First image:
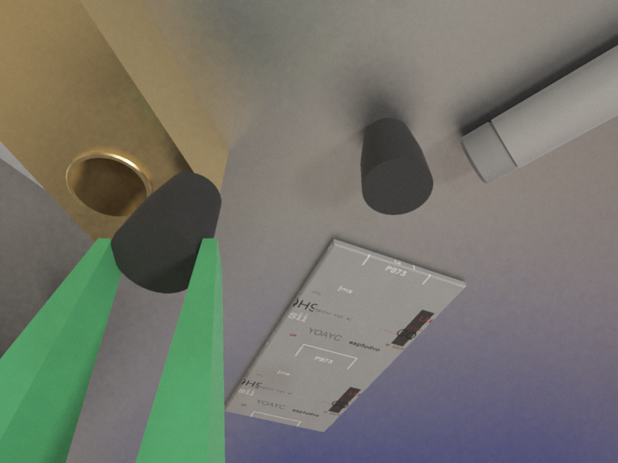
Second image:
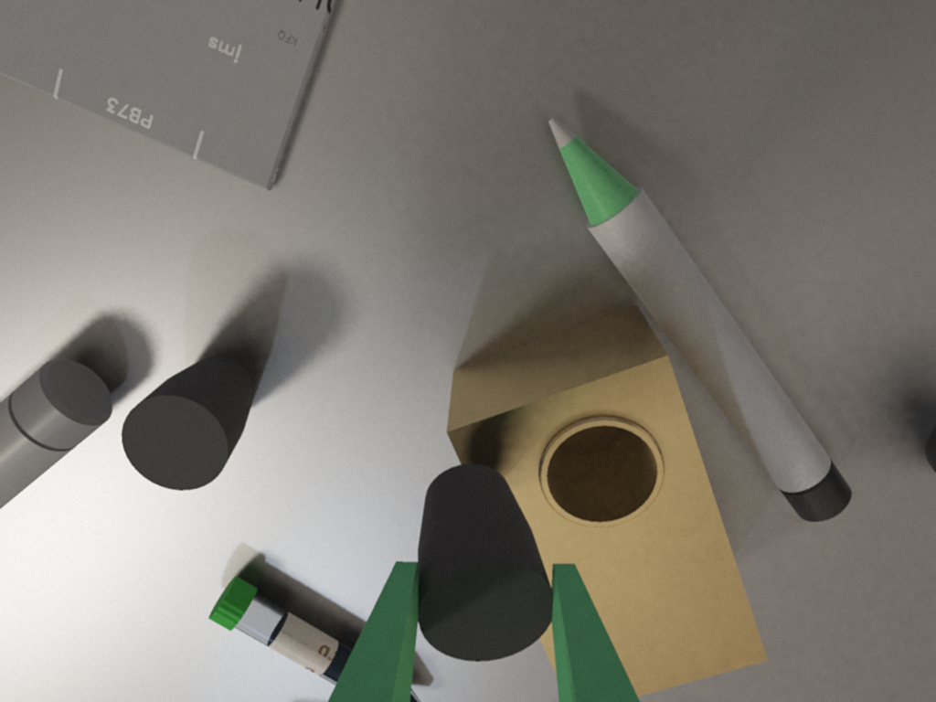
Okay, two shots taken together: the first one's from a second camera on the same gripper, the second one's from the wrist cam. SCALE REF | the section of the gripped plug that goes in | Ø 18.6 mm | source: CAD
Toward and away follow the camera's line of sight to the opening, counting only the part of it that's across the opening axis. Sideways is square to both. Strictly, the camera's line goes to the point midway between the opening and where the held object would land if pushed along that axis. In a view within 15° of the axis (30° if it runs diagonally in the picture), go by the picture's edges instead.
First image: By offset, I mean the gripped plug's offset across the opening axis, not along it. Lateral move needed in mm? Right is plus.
-20 mm

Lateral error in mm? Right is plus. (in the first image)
20 mm

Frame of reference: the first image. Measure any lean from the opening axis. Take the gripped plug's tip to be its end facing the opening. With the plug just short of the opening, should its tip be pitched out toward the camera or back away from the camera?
Out toward the camera

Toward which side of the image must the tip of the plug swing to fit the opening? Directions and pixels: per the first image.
Left

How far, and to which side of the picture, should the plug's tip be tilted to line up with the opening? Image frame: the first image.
10° to the left

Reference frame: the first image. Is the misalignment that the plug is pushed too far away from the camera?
No

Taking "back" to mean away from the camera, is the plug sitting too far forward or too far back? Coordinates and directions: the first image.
too far forward

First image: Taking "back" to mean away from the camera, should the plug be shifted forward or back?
back
